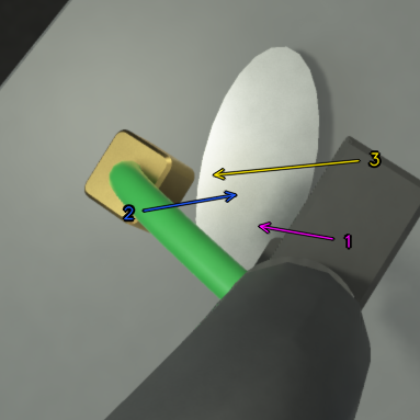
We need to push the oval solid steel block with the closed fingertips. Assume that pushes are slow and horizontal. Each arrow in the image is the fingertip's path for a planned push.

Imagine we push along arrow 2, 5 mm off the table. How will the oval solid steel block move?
It slides, and turns counterclockwise by about 15° (seen from above).

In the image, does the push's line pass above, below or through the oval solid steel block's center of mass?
Below it

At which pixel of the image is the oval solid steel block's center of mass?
[258, 169]

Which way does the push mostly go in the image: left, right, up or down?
right

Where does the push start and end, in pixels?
From [143, 210] to [234, 195]
